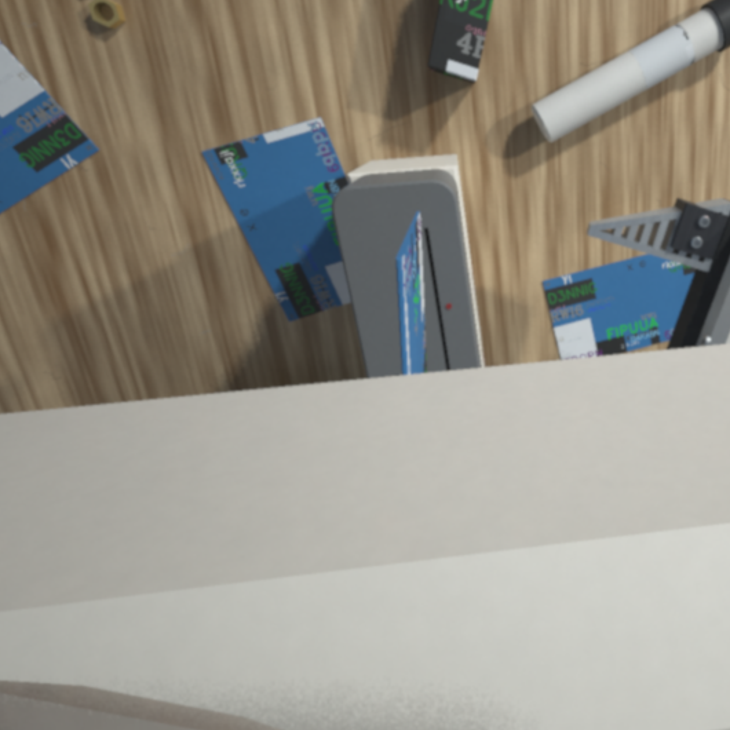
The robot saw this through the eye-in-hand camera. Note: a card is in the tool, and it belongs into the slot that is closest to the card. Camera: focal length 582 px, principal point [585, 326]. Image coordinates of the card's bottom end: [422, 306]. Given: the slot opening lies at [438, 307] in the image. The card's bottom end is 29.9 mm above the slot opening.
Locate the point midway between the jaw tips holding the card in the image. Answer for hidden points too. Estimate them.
[419, 394]
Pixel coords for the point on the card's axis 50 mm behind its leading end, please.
[416, 361]
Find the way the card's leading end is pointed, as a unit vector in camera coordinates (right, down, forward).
[-0.24, -0.26, 0.94]
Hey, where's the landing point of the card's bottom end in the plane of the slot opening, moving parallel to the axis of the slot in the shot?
[427, 279]
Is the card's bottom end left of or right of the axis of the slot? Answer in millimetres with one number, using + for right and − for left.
-4.8
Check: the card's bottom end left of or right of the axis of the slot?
Left
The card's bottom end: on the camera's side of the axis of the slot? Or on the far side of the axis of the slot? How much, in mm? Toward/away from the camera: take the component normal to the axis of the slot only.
Camera's side, 9.2 mm
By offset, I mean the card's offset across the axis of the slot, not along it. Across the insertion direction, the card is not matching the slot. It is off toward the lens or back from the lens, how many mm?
Toward the lens, 9.2 mm.
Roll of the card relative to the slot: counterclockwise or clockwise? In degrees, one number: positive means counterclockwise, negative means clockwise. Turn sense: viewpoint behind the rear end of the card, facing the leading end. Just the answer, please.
-6
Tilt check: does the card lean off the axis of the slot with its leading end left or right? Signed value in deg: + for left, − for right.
+1
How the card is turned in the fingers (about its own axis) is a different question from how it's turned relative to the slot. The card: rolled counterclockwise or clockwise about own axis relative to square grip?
Clockwise
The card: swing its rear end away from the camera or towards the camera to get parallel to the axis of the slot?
Away
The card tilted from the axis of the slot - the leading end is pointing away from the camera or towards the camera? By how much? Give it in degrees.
Away, 5°
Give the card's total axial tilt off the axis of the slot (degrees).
5°
